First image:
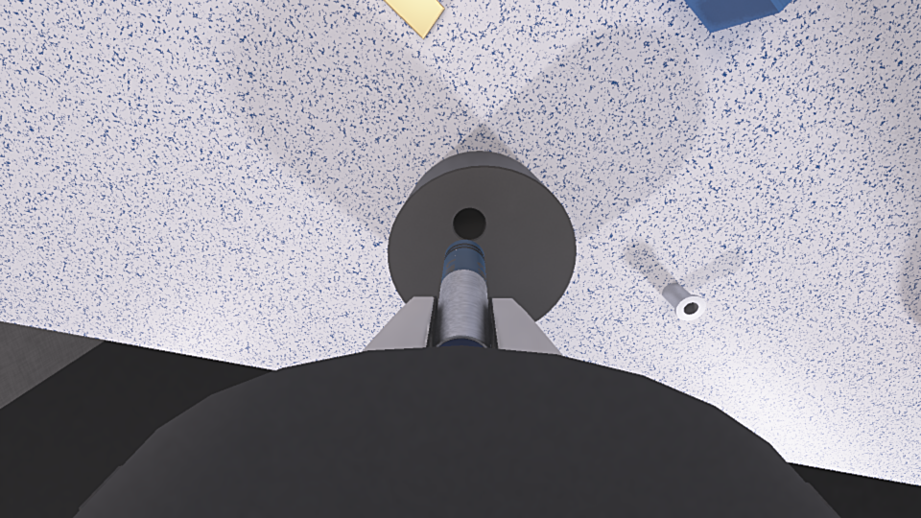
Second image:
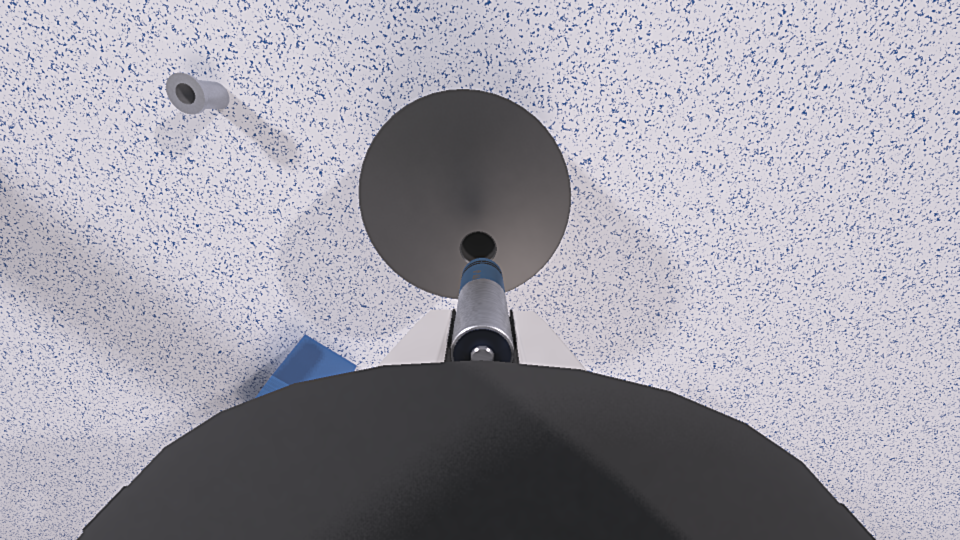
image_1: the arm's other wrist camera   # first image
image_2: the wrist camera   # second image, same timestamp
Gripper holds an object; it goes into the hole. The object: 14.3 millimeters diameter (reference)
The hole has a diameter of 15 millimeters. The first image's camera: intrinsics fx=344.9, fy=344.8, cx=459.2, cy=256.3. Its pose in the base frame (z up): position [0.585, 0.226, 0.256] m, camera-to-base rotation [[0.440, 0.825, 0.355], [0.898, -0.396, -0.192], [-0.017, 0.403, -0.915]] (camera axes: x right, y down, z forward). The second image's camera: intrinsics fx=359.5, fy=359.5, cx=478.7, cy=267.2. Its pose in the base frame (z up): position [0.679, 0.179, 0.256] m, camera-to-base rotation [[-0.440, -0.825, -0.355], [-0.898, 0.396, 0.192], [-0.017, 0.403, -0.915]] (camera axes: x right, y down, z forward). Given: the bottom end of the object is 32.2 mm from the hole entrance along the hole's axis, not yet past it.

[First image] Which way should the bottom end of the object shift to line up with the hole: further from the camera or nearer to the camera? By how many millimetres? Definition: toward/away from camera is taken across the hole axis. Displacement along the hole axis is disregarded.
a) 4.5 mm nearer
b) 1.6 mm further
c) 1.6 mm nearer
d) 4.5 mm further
c

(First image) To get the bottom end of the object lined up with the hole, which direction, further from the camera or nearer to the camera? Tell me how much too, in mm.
nearer, 1.6 mm

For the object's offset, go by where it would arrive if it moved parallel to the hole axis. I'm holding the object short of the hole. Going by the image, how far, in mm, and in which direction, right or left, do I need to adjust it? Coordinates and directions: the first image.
2.1 mm, right

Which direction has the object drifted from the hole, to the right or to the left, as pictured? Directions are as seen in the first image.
It has drifted to the left.

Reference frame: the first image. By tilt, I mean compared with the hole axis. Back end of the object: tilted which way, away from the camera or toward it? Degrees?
Away from the camera, 5°

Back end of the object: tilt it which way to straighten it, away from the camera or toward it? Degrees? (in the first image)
Toward the camera, 5°
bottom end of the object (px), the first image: [464, 256]
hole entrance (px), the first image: [469, 224]
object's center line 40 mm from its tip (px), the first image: [462, 330]
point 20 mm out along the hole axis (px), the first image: [470, 240]
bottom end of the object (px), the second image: [482, 277]
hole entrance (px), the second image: [478, 248]
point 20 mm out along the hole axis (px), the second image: [477, 267]
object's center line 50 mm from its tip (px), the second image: [482, 355]
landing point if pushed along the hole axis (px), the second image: [482, 245]
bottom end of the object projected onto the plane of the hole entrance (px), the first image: [464, 227]
